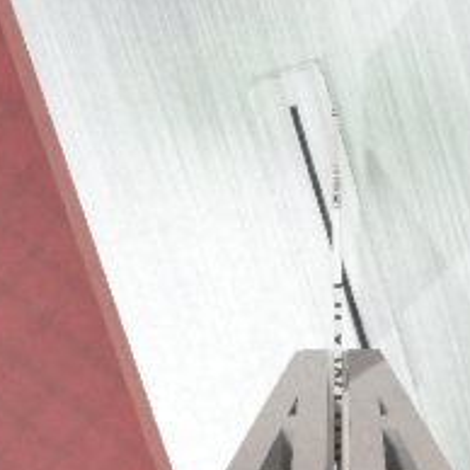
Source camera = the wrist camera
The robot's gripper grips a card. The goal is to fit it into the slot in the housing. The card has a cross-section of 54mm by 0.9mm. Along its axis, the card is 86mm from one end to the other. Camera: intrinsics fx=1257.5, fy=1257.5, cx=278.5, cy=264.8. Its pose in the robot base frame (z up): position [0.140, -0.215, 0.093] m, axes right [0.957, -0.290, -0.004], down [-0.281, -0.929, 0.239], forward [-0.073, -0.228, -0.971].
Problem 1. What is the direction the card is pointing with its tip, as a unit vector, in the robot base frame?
[0.04, 0.00, -1.00]

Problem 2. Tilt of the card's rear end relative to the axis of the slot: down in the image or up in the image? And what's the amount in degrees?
1 deg down

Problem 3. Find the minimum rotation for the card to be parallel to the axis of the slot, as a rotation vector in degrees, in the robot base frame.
[0, 2, 0]

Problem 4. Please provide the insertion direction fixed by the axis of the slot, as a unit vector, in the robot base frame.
[0.00, 0.00, -1.00]

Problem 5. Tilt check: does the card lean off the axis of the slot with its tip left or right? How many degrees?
2 deg right

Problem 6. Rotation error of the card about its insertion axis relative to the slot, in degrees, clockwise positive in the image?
+16

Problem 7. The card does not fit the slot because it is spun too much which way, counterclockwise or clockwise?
clockwise

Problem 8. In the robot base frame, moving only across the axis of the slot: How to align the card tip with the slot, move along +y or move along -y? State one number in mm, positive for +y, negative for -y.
0.0

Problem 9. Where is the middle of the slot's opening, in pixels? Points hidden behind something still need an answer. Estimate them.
(334, 244)

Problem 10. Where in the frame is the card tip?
(335, 256)

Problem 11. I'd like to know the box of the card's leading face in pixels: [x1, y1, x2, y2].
[332, 115, 339, 389]

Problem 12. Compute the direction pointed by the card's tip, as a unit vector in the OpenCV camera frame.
[0.04, -0.25, 0.97]

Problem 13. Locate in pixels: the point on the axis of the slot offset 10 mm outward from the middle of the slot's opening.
(336, 257)

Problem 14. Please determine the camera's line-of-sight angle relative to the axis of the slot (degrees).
13

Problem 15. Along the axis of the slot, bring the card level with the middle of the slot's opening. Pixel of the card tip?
(333, 244)

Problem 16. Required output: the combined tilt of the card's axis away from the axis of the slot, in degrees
2
